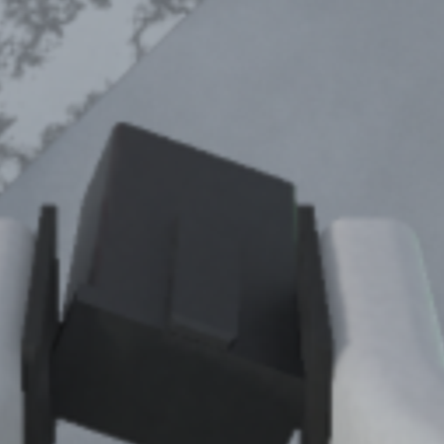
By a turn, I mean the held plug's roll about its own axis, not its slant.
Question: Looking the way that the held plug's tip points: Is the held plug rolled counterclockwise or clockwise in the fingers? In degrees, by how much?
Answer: Clockwise, 21°
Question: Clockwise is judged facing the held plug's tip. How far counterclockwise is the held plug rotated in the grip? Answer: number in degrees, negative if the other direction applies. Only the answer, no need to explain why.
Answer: 21
